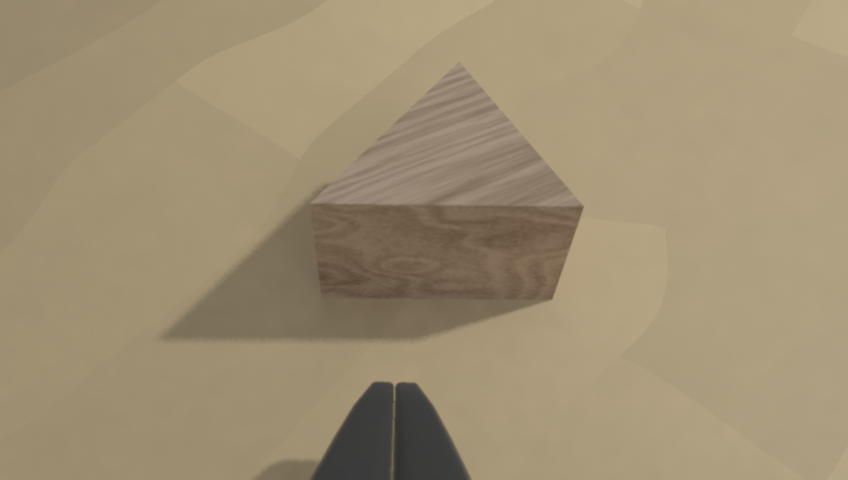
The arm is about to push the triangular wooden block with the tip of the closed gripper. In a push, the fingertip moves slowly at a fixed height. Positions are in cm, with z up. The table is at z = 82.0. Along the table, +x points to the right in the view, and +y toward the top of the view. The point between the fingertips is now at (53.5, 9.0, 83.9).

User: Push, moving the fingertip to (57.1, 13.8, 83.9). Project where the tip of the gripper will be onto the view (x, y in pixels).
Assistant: (539, 228)

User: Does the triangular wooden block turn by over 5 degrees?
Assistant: Yes

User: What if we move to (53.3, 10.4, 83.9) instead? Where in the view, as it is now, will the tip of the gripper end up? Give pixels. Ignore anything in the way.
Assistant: (385, 342)

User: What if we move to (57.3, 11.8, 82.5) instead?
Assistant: (544, 327)

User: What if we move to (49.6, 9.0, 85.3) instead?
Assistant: (192, 363)

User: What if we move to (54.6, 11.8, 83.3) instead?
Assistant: (439, 305)
